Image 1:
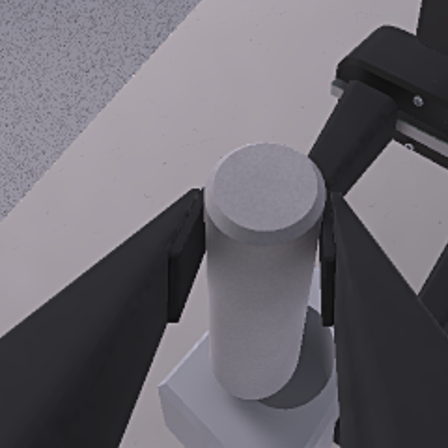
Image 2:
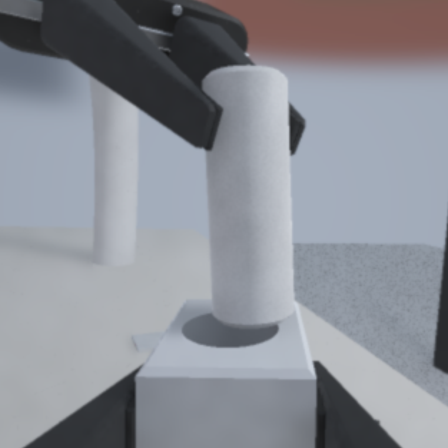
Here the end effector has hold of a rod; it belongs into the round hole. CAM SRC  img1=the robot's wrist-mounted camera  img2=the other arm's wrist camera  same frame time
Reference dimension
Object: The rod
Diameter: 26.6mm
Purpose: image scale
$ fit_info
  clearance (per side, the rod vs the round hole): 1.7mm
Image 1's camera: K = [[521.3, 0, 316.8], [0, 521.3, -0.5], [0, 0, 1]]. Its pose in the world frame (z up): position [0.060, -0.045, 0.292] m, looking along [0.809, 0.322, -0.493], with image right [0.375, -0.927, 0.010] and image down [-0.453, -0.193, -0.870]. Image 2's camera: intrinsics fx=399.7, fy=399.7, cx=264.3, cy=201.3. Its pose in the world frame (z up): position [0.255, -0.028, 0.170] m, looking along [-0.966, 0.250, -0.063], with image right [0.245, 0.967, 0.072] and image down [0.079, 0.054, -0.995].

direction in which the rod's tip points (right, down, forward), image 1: [-0.10, 0.83, 0.54]
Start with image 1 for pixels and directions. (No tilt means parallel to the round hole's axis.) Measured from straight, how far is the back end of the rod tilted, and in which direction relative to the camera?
2°, toward the camera
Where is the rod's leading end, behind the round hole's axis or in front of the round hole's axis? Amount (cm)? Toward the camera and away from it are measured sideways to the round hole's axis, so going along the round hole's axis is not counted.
0.04 cm in front
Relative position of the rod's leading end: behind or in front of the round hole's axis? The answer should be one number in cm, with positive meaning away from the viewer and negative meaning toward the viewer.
-0.04
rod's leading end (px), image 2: (253, 315)
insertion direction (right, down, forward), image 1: [-0.06, 0.85, 0.52]
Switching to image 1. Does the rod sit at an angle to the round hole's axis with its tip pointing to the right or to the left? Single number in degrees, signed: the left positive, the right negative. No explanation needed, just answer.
2
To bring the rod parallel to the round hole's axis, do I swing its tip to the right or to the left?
right
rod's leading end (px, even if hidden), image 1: (254, 349)
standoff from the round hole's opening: 0.17 cm
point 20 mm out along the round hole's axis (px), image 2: (231, 263)
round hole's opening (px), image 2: (230, 327)
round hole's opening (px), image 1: (285, 350)
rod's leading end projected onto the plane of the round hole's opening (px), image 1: (254, 352)
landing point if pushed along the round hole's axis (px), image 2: (253, 320)
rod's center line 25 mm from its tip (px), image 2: (250, 239)
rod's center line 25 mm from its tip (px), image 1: (257, 306)
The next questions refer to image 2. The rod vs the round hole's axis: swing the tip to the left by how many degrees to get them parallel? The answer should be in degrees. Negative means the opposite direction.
3
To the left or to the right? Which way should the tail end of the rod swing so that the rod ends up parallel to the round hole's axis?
right
